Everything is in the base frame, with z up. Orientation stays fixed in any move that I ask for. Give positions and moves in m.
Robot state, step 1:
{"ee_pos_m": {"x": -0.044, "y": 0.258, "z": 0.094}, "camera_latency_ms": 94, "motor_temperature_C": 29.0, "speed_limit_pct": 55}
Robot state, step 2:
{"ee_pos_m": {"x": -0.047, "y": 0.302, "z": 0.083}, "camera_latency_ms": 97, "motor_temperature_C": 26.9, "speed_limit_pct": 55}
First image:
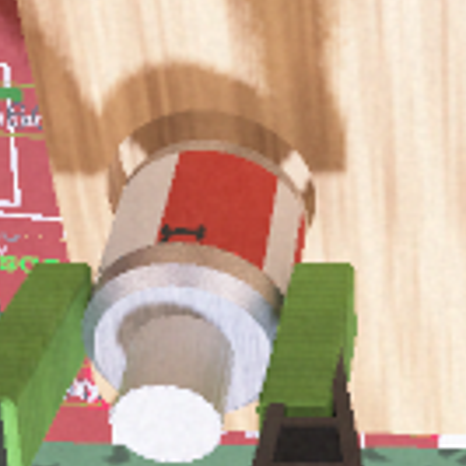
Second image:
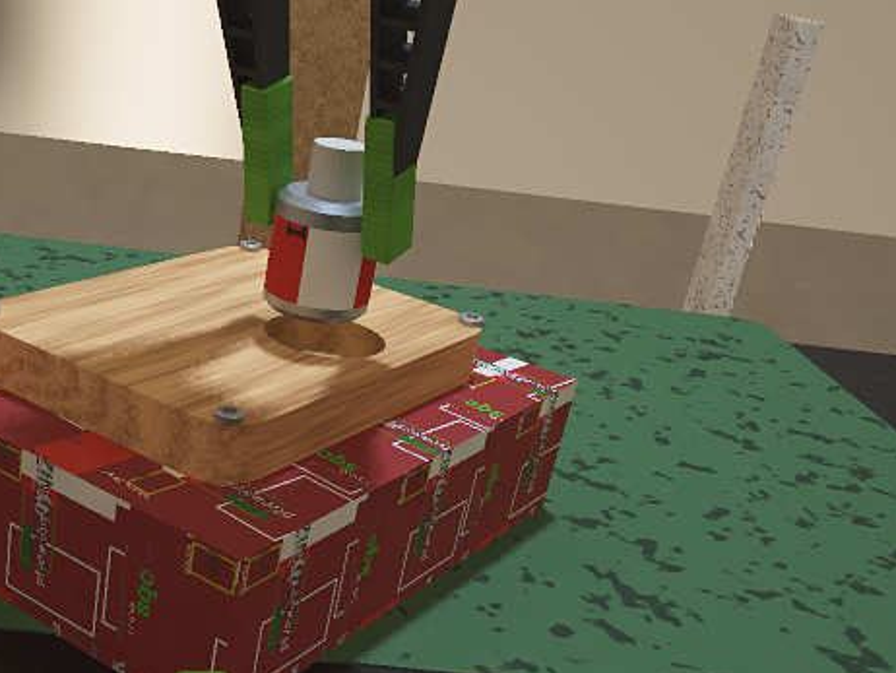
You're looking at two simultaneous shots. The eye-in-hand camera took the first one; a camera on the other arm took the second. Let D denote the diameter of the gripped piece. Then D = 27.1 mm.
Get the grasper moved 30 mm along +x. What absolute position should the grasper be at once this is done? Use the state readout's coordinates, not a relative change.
{"x": -0.017, "y": 0.302, "z": 0.083}
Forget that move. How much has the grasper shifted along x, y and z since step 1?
{"x": -0.003, "y": 0.044, "z": -0.011}
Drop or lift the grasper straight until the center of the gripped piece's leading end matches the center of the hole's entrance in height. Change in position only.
{"x": 0.000, "y": 0.000, "z": -0.007}
